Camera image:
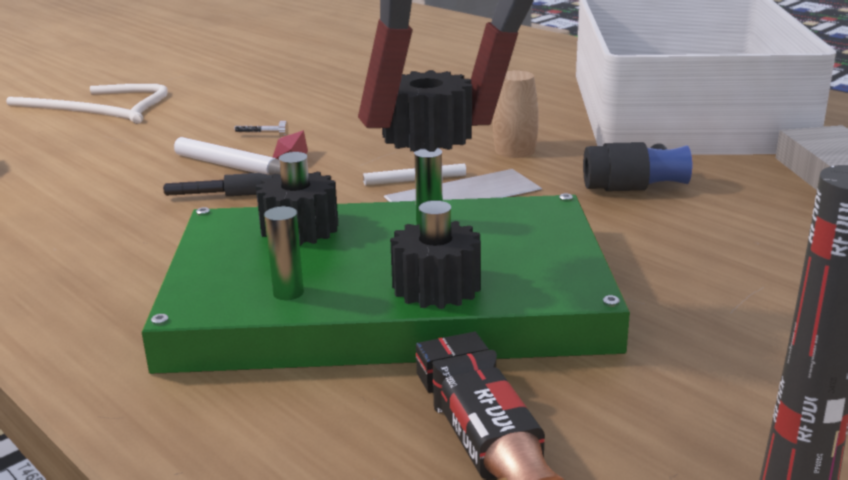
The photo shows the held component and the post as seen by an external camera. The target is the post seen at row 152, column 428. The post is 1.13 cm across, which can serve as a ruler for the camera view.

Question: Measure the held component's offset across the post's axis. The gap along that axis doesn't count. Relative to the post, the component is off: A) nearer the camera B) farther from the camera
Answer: A
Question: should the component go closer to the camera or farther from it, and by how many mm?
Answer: farther from the camera, 34.3 mm
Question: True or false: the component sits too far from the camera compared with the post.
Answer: False
